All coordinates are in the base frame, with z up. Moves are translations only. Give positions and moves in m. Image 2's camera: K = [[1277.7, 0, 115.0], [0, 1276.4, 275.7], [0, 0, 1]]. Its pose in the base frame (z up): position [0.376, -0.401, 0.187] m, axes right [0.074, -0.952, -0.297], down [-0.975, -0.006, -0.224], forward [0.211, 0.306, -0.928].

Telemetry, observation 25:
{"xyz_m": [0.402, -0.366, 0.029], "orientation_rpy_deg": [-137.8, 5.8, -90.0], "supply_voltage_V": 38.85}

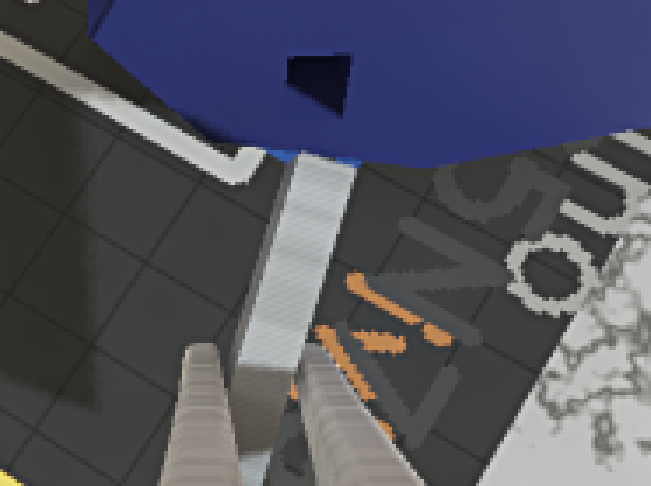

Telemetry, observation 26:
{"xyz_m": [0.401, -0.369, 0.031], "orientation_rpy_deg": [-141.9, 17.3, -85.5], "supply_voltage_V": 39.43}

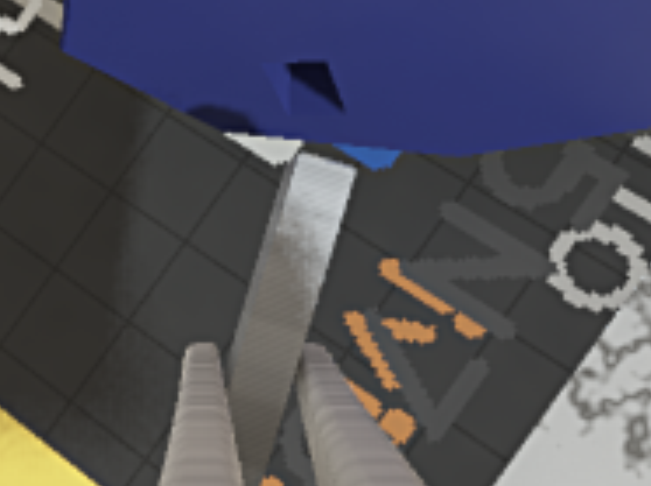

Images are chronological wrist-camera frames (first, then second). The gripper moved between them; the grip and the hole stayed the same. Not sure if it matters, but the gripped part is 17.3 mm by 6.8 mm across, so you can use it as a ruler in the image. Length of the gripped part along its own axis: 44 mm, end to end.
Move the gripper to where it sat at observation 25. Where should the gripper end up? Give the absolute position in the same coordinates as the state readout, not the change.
[0.402, -0.366, 0.029]

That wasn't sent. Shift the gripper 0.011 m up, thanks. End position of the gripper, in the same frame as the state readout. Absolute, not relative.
[0.401, -0.369, 0.042]
